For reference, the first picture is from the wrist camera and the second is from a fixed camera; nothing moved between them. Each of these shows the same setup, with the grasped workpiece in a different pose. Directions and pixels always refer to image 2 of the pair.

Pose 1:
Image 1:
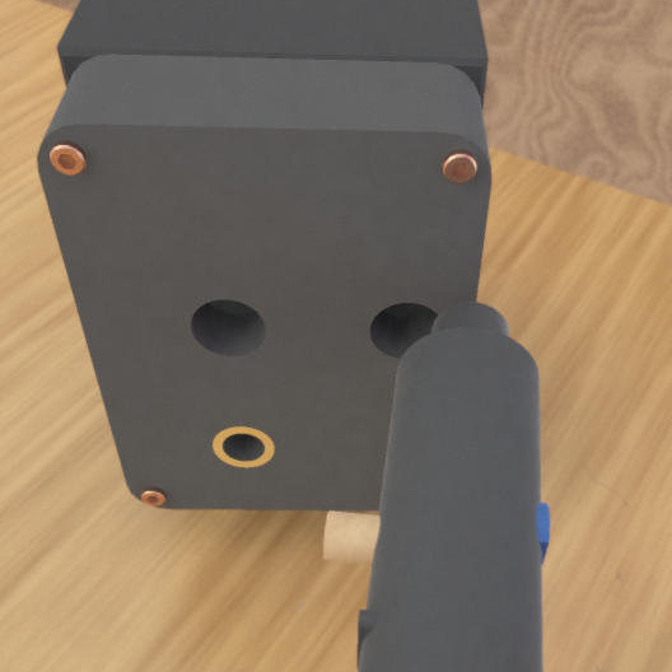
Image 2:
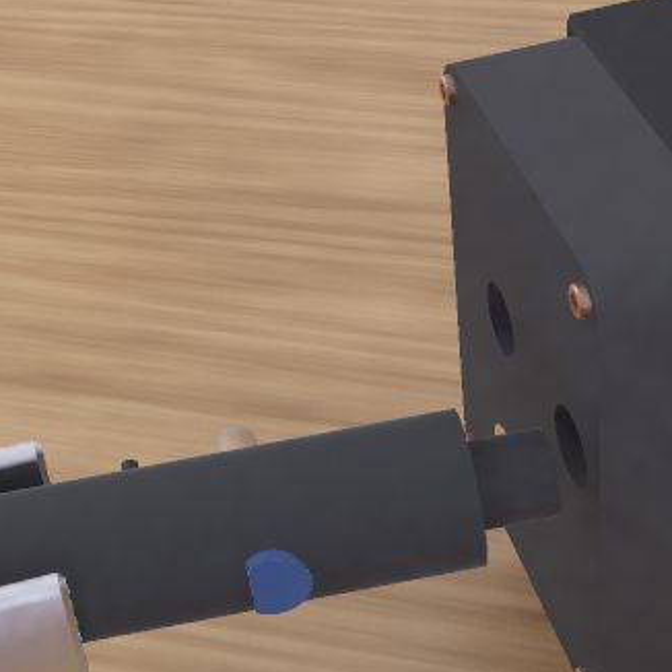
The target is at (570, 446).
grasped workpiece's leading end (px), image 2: (550, 471)
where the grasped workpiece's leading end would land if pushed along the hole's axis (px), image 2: (596, 459)

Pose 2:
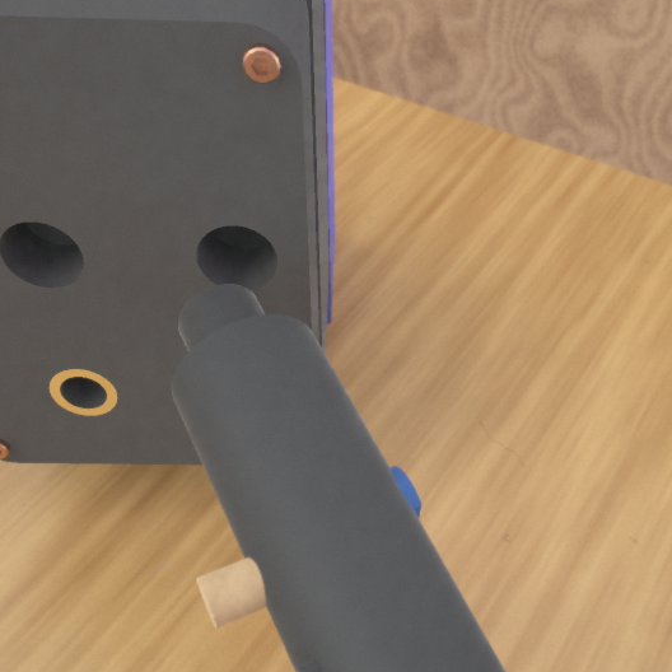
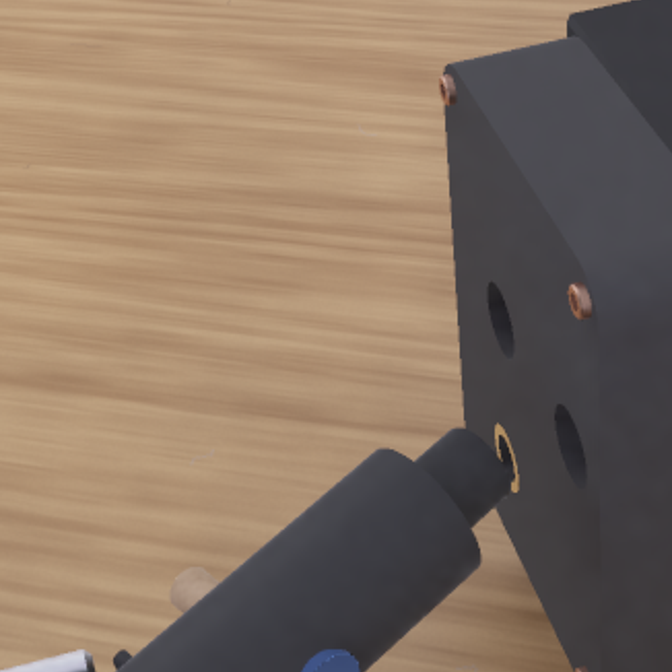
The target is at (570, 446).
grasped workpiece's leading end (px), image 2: (481, 460)
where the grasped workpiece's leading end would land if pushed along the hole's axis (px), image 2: (566, 438)

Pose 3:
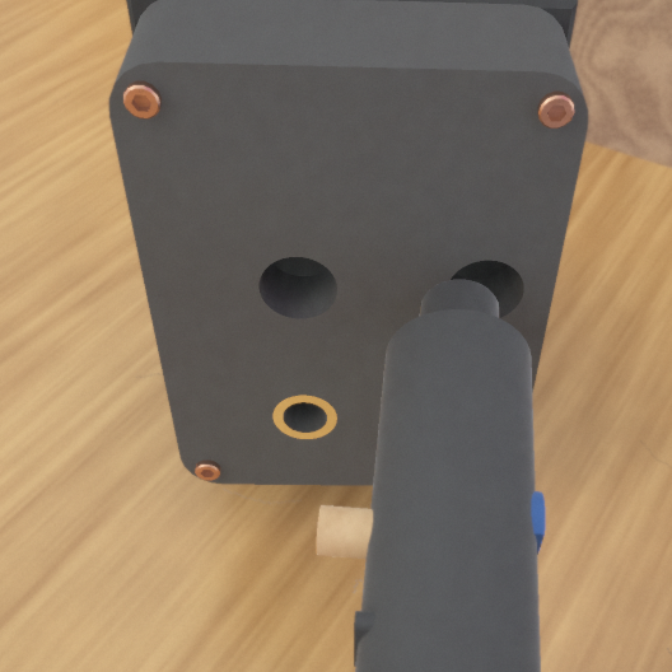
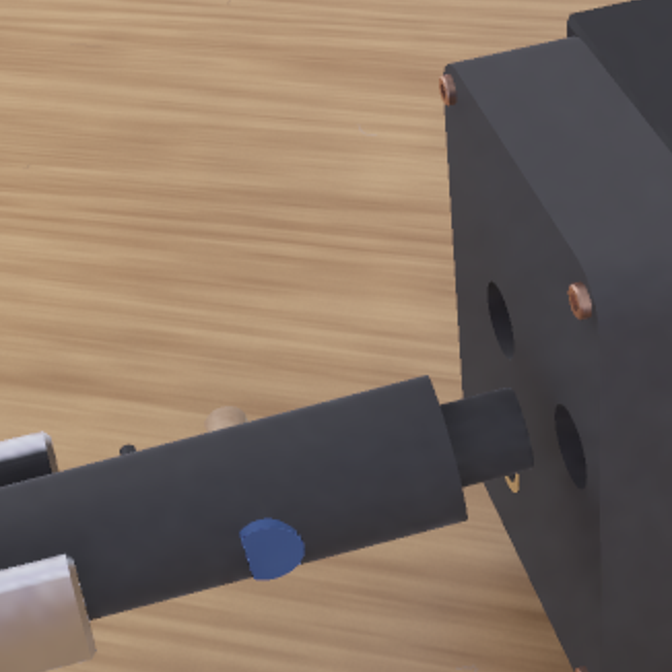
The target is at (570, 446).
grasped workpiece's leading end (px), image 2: (522, 427)
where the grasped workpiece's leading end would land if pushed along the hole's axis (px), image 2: (558, 418)
